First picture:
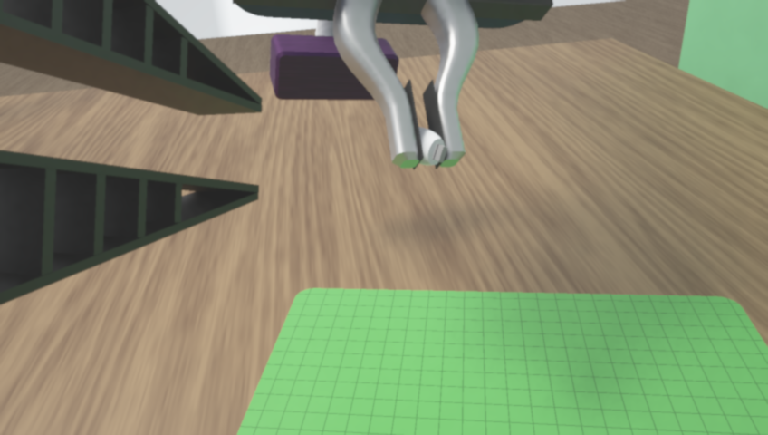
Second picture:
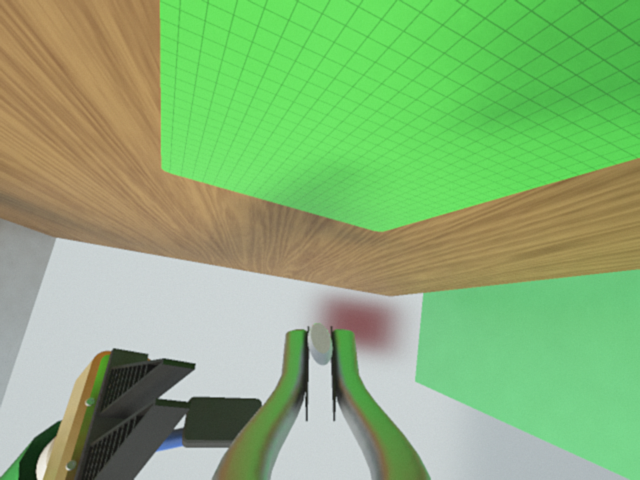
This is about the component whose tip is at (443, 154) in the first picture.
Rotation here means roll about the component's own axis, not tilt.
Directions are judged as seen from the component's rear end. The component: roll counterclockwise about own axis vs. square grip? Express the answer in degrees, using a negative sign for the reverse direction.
16

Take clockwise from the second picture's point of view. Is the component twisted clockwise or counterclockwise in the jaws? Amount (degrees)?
16° counterclockwise

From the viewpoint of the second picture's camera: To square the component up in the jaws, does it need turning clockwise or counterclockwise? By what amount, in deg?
16° clockwise

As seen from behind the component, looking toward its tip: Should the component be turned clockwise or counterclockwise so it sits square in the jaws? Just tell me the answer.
Clockwise
